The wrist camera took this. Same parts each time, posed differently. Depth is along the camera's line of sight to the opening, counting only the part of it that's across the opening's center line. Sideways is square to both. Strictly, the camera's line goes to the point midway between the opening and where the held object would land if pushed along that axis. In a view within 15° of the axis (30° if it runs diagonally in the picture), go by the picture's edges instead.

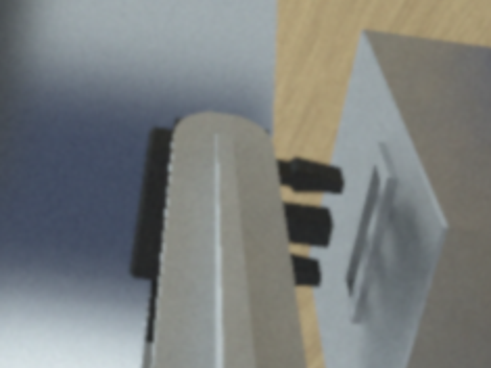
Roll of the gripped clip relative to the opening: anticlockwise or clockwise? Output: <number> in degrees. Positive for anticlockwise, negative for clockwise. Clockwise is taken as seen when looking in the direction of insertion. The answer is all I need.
0
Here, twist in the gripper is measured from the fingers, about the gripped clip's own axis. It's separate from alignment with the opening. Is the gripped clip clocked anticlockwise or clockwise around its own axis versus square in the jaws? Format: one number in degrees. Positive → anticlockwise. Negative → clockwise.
0
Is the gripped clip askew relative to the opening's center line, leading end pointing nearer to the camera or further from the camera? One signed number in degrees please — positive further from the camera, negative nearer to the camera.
0

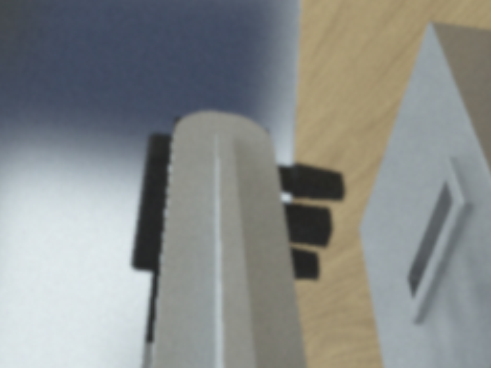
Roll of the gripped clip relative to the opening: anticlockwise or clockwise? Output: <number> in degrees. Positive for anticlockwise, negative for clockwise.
0
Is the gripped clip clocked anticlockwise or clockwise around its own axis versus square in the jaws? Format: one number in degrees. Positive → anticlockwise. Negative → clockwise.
-9
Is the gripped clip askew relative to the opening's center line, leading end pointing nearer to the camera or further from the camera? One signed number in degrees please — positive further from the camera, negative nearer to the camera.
0

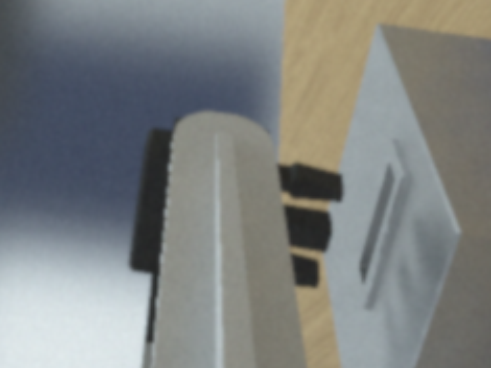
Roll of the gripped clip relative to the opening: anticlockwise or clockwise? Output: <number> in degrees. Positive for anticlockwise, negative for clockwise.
-2
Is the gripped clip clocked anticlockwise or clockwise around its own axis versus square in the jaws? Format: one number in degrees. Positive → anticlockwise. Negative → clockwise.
-5
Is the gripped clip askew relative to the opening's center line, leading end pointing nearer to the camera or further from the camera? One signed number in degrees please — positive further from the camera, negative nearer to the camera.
-3

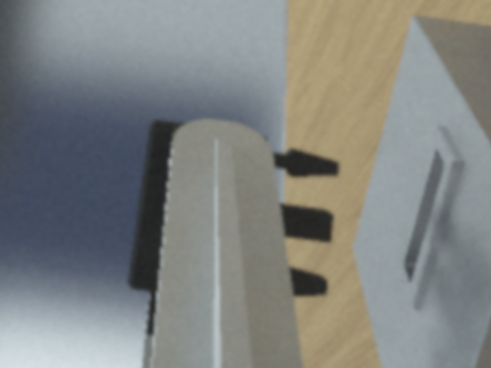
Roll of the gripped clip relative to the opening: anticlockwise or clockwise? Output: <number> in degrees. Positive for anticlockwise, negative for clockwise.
29
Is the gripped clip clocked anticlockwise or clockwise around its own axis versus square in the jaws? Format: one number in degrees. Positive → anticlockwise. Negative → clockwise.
29
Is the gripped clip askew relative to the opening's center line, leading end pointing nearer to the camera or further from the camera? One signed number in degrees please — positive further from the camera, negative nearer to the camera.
0

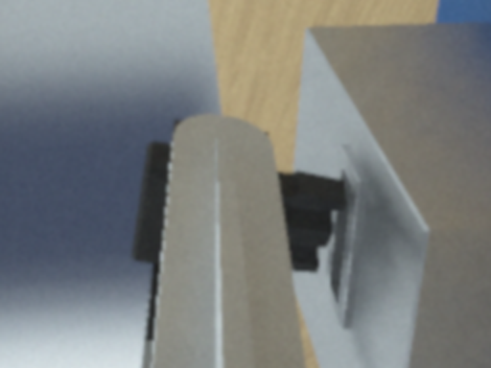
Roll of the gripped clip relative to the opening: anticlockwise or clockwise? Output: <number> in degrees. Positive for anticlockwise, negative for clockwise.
-20
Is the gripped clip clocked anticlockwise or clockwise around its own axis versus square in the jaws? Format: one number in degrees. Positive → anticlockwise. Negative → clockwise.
-20
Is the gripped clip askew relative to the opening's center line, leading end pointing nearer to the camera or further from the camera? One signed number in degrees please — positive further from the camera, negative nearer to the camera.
-2

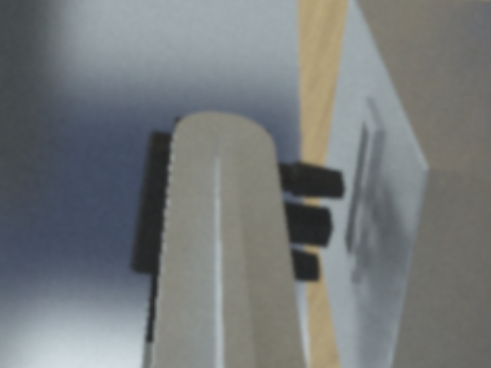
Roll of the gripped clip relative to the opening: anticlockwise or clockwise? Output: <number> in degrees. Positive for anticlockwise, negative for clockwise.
-7
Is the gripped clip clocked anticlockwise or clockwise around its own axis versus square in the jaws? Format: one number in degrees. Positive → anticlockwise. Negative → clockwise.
-7
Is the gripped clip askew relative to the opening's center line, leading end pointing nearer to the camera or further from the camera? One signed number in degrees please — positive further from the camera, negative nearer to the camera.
3

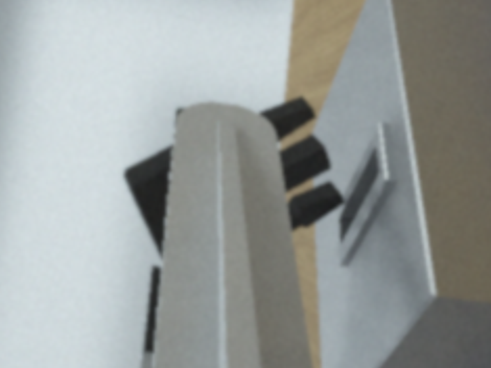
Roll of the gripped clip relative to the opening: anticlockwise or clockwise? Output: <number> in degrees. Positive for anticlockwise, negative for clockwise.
24
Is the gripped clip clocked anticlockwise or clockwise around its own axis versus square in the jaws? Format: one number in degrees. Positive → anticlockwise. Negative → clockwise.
5
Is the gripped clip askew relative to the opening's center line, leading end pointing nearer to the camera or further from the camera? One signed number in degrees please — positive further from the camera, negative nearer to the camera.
1
